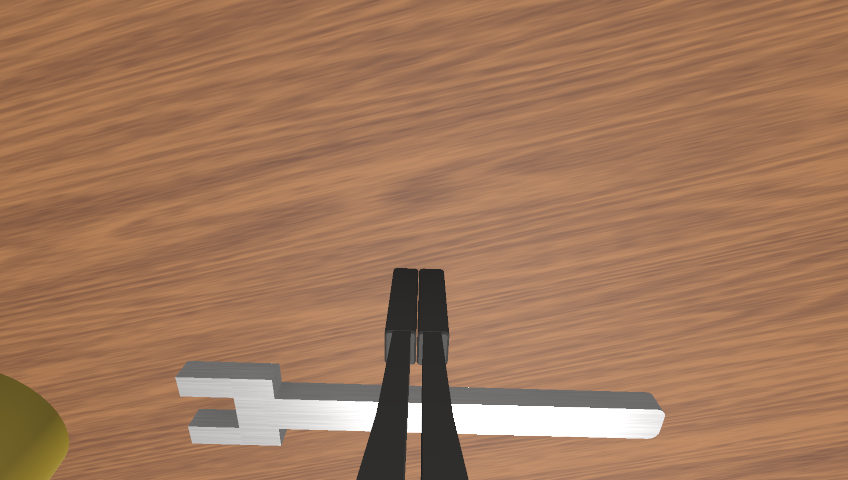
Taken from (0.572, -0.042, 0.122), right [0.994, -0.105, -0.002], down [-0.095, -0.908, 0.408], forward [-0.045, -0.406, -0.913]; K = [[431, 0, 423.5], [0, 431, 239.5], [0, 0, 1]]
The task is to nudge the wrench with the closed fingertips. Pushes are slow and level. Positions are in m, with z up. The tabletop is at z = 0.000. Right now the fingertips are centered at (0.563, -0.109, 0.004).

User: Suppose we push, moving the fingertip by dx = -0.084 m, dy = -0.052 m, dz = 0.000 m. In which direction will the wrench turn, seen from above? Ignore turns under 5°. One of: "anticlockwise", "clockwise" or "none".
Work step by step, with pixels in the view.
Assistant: The push goes from (418, 282) to (208, 423).
In the view, it goes mostly left.
The center of mass is at (403, 408).
The push's line passes above the center of mass.
Pushing left, above the center of mass, turns it counterclockwise.
Answer: anticlockwise
